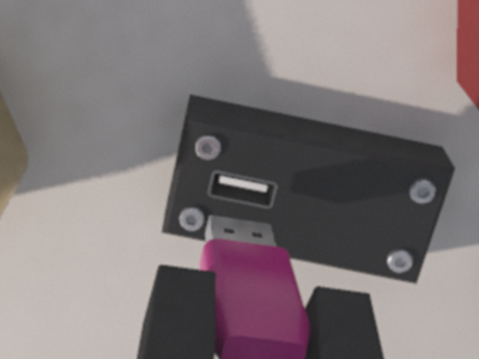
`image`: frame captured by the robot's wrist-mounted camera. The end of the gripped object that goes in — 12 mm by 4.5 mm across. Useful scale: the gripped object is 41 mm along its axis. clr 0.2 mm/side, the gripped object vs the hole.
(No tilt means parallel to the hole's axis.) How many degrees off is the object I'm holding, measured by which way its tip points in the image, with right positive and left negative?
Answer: -5°
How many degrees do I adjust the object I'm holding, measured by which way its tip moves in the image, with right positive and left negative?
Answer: 5°
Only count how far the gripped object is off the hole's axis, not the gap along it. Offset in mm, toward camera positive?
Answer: -3.2 mm
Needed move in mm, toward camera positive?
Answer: 3.2 mm
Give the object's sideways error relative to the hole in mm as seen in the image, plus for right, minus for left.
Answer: -1.0 mm
